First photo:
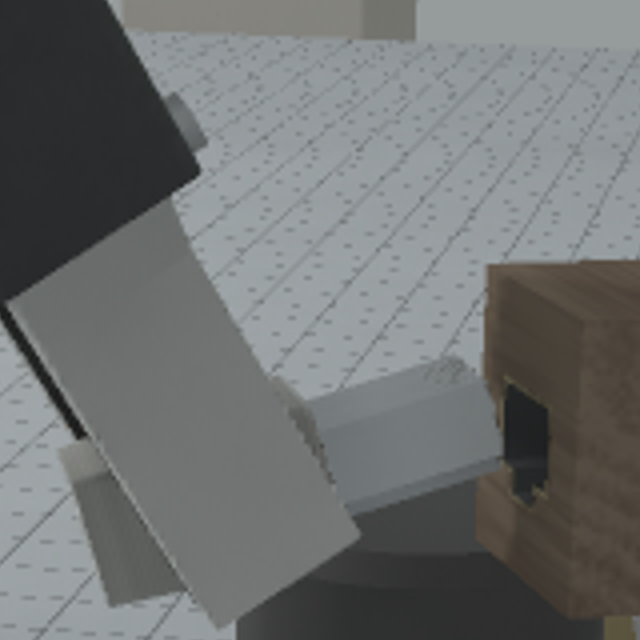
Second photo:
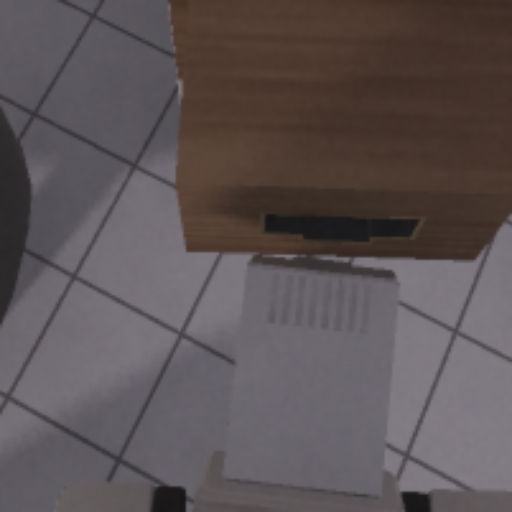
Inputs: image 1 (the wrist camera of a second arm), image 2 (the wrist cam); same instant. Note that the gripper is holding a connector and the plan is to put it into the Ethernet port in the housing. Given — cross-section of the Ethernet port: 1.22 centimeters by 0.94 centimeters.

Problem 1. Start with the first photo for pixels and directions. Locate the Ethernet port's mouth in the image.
[526, 436]
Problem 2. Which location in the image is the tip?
[481, 402]
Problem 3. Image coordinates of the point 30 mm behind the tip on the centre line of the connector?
[147, 507]
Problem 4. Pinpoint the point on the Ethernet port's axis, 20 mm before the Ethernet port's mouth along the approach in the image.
[300, 445]
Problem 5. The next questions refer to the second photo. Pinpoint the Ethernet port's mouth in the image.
[339, 226]
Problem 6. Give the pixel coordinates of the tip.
[323, 266]
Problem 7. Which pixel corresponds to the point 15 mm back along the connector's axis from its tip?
[302, 478]
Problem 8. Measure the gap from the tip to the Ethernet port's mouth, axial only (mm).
3.7 mm
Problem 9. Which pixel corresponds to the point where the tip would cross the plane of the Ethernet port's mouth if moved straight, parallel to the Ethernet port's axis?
[324, 217]
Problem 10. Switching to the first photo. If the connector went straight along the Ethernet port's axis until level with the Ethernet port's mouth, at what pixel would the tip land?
[522, 400]
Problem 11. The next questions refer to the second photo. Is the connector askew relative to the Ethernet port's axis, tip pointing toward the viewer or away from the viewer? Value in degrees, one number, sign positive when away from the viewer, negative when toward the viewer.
-16
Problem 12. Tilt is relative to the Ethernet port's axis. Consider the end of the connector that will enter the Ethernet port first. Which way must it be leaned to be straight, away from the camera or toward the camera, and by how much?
Away from the camera, 16°
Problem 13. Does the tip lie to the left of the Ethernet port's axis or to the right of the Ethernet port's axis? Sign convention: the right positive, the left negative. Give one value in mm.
-1.3
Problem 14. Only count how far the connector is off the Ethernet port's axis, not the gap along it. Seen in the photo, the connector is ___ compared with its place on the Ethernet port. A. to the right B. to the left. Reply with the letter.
B
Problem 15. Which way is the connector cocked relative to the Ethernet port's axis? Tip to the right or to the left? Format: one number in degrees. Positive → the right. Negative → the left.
+5
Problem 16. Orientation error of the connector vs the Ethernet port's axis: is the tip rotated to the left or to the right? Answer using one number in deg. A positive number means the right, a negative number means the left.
+5
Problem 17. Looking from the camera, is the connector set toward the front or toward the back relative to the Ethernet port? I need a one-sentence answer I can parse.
It is set toward the front.
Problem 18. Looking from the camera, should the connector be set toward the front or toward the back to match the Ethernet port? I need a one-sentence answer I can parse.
It should be set toward the back.
